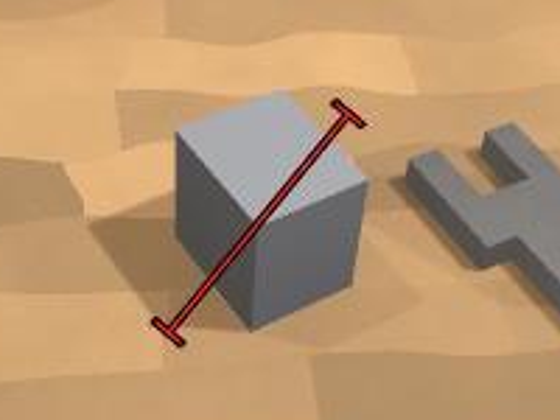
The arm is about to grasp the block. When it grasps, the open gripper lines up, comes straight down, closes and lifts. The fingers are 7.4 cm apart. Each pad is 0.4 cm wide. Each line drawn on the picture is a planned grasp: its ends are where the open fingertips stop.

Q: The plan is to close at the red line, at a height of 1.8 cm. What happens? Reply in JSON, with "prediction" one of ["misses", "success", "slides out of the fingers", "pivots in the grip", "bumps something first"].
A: {"prediction": "success"}
